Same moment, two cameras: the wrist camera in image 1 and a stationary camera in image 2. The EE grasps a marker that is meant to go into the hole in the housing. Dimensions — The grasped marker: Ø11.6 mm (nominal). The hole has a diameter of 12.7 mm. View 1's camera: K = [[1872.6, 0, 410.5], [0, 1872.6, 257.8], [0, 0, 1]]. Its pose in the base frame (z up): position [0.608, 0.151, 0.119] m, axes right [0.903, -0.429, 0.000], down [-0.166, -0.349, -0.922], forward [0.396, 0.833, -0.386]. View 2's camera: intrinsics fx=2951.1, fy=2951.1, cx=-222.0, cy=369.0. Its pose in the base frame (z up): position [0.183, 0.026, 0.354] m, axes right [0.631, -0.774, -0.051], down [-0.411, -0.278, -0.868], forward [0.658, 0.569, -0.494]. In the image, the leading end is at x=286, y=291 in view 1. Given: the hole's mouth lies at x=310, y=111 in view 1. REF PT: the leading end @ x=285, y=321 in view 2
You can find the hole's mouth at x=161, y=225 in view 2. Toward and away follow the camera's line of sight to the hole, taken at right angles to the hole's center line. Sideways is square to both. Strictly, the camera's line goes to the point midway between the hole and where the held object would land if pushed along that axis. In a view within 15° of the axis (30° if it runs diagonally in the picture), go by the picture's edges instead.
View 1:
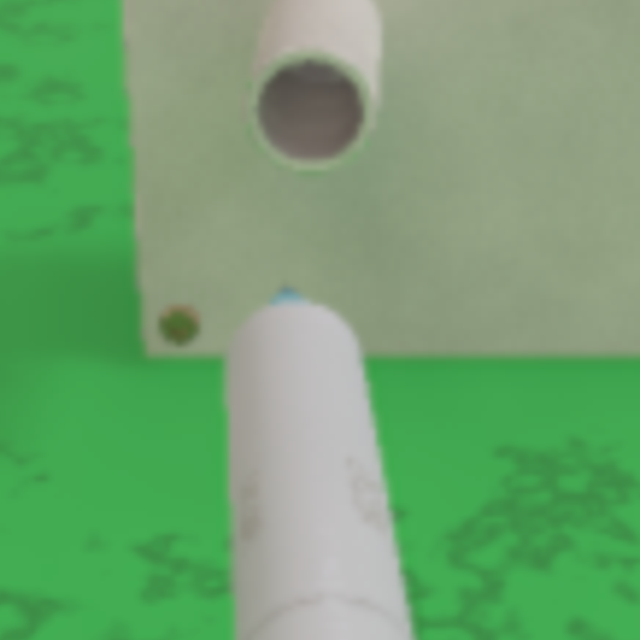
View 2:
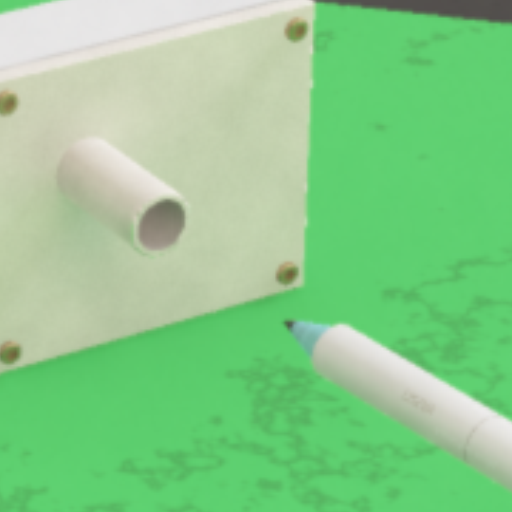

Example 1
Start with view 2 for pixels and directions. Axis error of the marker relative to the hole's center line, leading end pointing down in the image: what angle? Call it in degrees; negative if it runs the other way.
4

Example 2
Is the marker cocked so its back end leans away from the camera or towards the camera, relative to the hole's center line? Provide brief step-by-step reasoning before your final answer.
If it were straight, the marker would be seen about 44° from end-on
It's seen about 49° from end-on
Its back end leans 49 - 44 = 5° away from the camera, so its leading end points towards the camera
Answer: Away

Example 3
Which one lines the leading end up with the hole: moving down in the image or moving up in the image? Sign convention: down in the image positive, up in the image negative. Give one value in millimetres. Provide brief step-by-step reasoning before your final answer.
Leading end at x=285, y=321, hole at x=161, y=225
Gap along the axis ≈ 49.3 mm
Pushed straight in, it lands at x=162, y=231
Its miss has a component of 4.5 px down in the image
Scale that way ≈ 4.46 px/mm
Offset = 4.5 / 4.46 = 1.0 mm
Answer: -1.0
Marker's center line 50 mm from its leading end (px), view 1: x=317, y=581
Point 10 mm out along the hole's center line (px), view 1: x=305, y=139
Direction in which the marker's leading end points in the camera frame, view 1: [-0.10, -0.39, 0.92]
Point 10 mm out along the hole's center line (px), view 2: x=185, y=242
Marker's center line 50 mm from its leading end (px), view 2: x=448, y=419
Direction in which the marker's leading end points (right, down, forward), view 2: [-0.52, -0.40, 0.75]
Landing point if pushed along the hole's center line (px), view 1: x=311, y=123
